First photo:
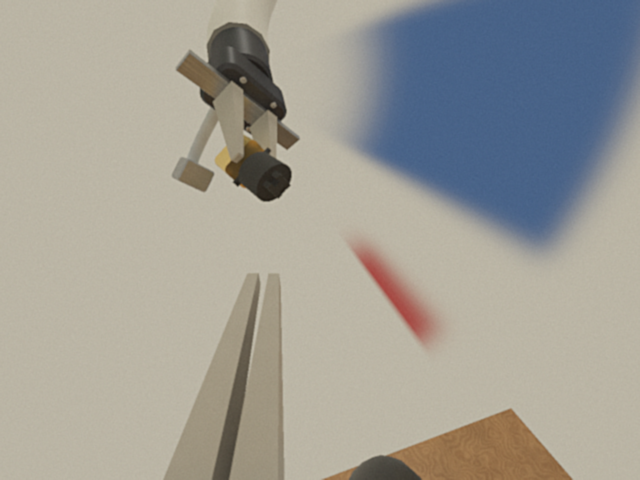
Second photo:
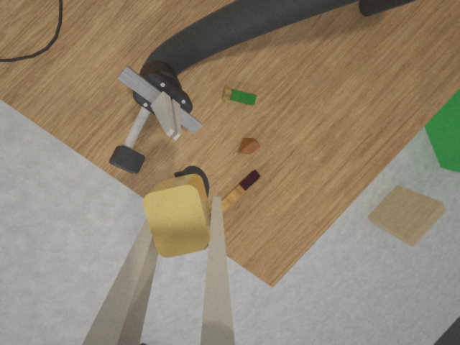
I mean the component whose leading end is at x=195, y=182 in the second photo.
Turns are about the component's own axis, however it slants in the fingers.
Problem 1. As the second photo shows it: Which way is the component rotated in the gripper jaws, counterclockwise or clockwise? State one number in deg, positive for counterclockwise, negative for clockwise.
12.5

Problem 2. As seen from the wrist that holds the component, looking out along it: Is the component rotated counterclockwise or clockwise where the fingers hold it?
counterclockwise
